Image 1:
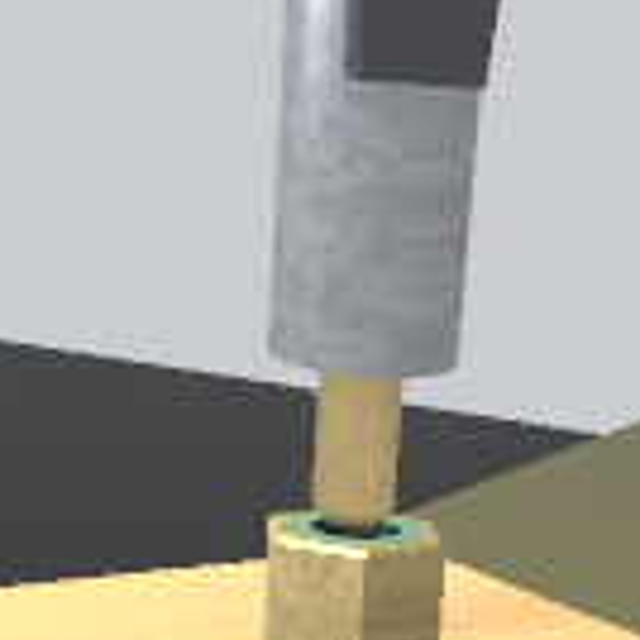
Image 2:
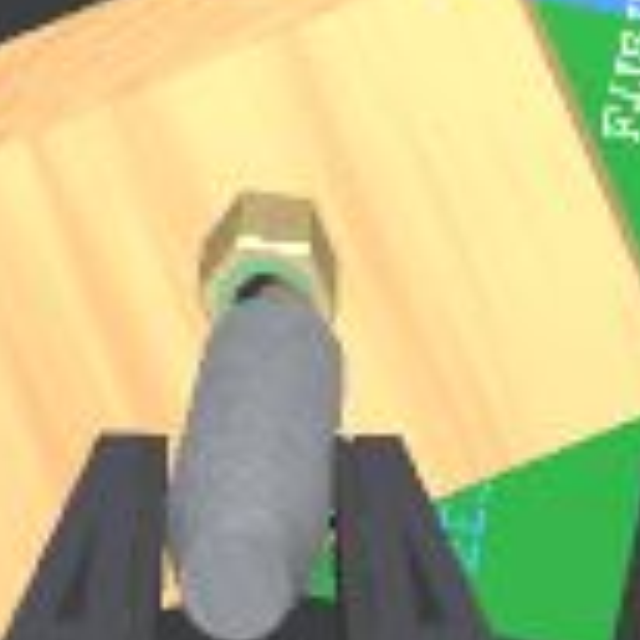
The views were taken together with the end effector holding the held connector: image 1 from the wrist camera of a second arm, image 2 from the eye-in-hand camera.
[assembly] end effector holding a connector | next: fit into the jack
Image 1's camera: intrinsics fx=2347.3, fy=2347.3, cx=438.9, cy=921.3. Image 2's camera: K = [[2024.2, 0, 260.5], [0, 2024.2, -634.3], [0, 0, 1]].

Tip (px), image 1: [351, 518]
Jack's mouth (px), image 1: [356, 528]
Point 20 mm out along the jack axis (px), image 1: [374, 218]
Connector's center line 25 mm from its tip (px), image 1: [378, 132]
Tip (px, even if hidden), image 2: [284, 307]
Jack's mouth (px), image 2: [266, 305]
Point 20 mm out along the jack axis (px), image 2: [258, 422]
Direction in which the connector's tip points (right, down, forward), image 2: [0.10, -0.01, 1.00]
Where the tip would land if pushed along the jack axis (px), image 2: [284, 306]
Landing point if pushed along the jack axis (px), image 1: [351, 522]
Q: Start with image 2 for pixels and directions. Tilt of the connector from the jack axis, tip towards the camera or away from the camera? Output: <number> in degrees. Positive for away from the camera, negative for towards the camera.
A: 0
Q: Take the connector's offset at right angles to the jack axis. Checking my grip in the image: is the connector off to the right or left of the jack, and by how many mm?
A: Right, 1.6 mm
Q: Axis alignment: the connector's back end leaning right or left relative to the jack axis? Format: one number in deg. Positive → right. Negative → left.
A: -4
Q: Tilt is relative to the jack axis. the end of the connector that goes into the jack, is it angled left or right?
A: right
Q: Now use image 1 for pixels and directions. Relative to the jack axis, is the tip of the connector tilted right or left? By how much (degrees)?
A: Left, 1 degree
